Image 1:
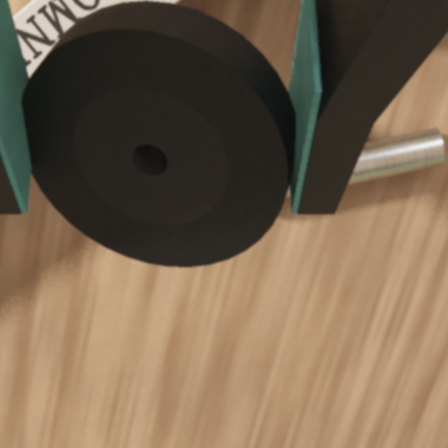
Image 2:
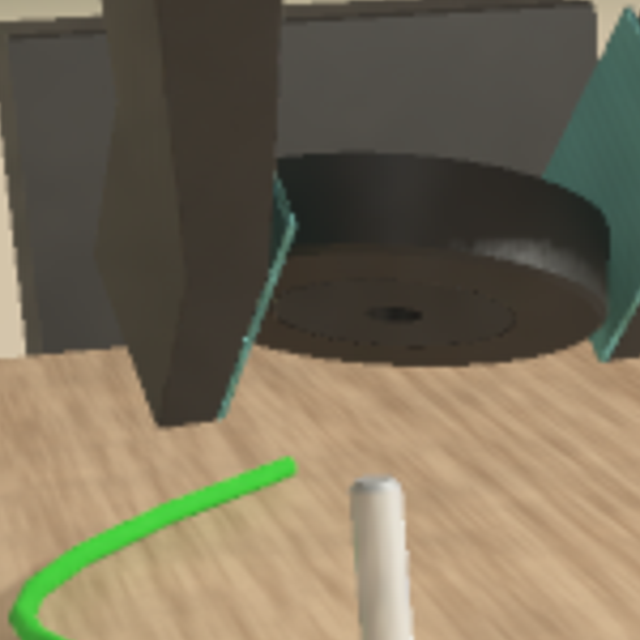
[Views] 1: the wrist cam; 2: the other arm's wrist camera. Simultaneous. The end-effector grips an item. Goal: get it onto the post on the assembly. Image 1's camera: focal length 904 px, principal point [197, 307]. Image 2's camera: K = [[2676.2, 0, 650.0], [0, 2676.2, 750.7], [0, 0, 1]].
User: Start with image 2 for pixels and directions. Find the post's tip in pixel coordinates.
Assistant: [374, 479]
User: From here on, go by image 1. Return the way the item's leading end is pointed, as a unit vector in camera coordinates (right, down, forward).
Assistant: [0.27, -0.68, 0.69]
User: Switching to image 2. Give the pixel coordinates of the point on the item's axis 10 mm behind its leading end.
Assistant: [397, 224]
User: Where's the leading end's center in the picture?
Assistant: [393, 314]
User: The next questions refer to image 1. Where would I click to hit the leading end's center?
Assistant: [167, 126]
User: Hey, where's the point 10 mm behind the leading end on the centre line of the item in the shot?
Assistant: [150, 159]
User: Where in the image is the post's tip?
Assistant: [191, 105]
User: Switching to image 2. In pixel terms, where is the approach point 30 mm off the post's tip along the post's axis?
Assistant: [352, 201]
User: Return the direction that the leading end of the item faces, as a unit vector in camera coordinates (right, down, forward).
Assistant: [-0.03, 0.99, -0.11]
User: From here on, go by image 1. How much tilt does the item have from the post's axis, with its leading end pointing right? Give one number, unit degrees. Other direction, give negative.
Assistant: +15
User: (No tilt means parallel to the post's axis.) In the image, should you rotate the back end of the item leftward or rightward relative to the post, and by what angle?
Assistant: Rightward, 15°
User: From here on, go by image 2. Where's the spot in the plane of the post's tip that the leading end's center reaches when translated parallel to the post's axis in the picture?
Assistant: [405, 474]
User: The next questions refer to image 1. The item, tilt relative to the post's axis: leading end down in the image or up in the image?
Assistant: Up
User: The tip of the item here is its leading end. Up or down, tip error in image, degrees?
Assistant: Up 19°
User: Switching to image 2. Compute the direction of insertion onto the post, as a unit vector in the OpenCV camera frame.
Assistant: [0.04, 0.95, 0.31]
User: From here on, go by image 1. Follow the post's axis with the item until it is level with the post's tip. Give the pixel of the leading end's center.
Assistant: [171, 105]
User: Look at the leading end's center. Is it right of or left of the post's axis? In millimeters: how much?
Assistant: Left, 3.8 mm
